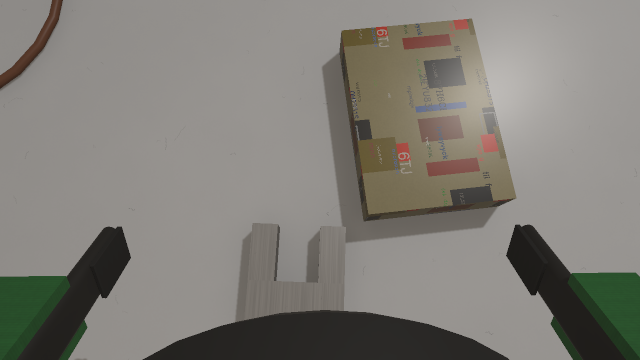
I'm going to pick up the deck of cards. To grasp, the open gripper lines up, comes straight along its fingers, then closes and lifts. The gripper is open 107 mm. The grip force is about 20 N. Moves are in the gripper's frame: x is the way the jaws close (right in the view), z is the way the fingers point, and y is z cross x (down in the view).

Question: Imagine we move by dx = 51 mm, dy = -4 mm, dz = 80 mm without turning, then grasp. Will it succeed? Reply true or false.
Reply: true
